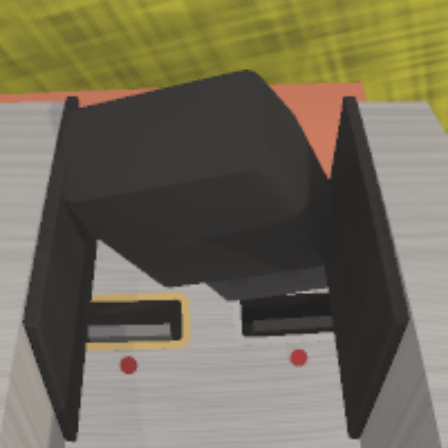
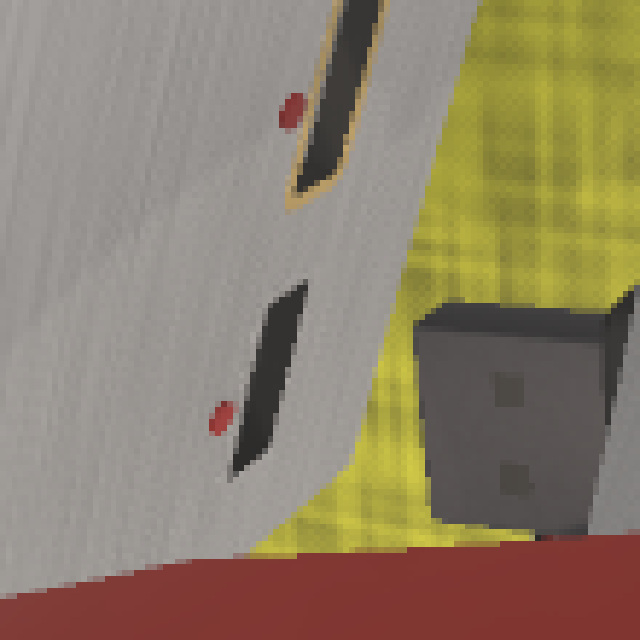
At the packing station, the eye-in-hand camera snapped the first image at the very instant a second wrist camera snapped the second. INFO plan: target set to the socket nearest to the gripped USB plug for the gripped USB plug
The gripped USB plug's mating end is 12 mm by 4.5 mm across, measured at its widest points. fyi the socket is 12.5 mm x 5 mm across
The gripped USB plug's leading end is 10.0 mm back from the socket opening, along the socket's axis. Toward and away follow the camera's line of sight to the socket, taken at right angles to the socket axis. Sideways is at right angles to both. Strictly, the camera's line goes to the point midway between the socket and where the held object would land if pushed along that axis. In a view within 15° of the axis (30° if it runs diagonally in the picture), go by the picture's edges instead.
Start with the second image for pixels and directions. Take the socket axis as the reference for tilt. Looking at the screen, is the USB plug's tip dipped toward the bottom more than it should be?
Yes
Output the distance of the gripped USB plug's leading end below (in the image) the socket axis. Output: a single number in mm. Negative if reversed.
-3.0
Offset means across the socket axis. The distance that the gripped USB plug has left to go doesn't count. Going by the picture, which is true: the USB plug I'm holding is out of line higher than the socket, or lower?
higher
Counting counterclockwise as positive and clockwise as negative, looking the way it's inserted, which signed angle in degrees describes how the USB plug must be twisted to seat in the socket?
2°
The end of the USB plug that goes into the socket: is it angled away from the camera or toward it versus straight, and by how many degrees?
Away from the camera, 12°
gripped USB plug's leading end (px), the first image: [280, 275]
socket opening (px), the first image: [294, 314]
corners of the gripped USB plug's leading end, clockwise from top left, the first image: [226, 263], [334, 246], [338, 287], [227, 302]
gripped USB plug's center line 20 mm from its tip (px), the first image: [213, 199]
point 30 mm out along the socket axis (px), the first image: [339, 206]
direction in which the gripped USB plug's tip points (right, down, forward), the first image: [0.36, 0.48, 0.80]
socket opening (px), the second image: [267, 380]
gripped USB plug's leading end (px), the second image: [436, 410]
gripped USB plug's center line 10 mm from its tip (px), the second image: [600, 427]
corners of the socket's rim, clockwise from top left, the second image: [266, 305], [311, 275], [269, 448], [225, 483]
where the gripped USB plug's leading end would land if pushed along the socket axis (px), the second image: [289, 334]
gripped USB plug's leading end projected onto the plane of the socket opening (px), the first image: [271, 303]
